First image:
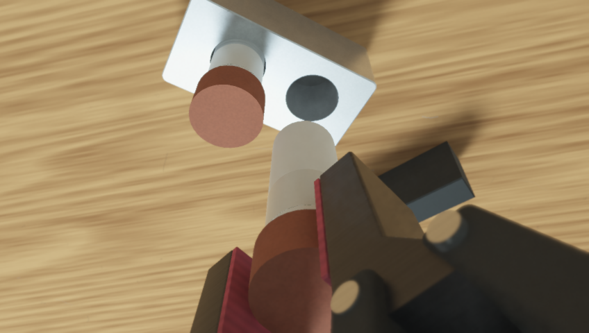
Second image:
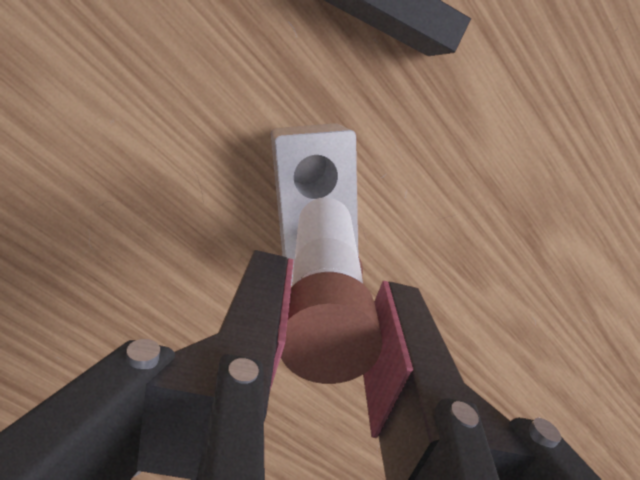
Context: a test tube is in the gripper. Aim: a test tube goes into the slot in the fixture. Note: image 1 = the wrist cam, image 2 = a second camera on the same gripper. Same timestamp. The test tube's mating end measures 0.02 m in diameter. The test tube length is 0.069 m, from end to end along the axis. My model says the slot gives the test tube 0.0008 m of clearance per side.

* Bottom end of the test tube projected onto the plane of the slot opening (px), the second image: x=307, y=191
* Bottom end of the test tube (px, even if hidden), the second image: x=324, y=221
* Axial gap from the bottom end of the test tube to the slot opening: 43.8 mm

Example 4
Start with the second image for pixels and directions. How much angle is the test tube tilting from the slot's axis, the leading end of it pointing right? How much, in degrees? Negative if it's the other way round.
+9.7

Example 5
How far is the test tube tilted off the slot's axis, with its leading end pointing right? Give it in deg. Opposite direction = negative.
+9.7

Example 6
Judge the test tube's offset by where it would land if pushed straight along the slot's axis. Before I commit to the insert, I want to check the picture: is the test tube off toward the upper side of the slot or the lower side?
It's off toward the lower side in the picture.
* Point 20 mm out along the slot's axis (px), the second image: x=323, y=187
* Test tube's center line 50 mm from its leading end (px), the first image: x=307, y=240
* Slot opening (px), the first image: x=312, y=98
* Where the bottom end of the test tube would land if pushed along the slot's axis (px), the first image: x=302, y=83

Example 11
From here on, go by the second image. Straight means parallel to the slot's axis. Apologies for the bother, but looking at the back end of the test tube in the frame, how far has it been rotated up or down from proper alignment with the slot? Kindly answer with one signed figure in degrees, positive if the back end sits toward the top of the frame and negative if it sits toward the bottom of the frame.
-5.5°

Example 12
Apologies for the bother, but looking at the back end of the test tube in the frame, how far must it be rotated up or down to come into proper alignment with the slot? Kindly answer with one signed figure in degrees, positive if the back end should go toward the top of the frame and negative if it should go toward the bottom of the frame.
+5.5°
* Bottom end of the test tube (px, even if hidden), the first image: x=303, y=148
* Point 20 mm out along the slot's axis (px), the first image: x=313, y=126
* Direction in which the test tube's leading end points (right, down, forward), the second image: [0.00, -0.45, 0.89]
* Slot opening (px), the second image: x=316, y=177

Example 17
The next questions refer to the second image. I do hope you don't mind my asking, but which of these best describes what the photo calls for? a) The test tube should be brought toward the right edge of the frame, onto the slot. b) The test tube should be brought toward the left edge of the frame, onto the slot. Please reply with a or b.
a
